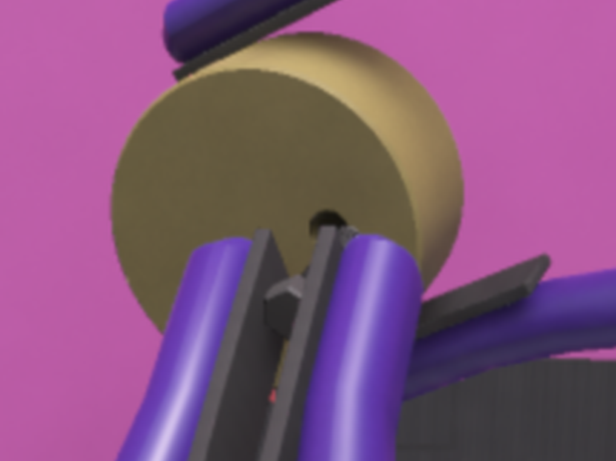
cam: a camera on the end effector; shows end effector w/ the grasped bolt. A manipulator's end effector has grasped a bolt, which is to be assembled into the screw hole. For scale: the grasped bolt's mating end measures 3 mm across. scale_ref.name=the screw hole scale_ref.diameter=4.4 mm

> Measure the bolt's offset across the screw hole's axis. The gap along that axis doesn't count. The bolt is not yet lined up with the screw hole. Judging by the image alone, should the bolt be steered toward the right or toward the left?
Toward the left

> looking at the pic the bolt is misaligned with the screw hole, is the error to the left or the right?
to the right

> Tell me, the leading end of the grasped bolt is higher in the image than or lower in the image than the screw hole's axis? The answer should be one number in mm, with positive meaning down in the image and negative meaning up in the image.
0.4

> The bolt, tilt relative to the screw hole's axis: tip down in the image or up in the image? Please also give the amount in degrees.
1° up

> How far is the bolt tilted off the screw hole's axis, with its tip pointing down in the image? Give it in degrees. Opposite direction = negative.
-1

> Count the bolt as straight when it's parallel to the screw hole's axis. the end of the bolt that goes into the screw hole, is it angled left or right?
left

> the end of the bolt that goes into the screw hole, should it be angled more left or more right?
right
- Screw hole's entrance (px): (328, 230)
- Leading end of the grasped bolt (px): (349, 239)
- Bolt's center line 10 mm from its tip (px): (320, 275)
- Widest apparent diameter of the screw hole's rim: 43 px
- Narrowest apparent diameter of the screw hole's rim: 38 px
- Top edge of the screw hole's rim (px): (326, 209)
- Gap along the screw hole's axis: 2.0 mm
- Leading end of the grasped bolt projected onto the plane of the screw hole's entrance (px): (355, 233)
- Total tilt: 2°
